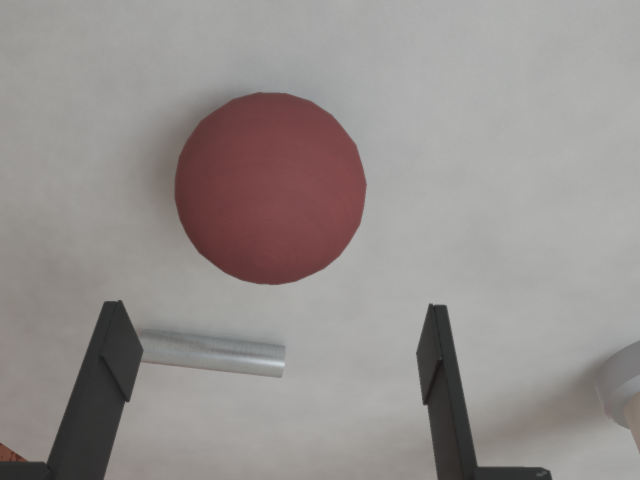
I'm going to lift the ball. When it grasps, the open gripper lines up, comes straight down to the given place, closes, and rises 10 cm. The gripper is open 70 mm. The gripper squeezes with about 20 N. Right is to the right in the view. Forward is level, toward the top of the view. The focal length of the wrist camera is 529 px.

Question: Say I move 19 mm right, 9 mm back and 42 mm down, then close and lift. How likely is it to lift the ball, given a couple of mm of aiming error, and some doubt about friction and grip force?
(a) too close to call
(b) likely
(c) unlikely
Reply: c

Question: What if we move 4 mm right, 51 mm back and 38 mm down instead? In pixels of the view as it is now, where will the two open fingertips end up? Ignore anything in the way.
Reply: [206, 318] and [400, 320]

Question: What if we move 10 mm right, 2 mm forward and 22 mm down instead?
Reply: [188, 252] and [449, 255]

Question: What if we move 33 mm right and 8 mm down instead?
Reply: [273, 301] and [550, 304]

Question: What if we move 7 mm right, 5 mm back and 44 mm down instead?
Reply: [196, 213] and [424, 216]
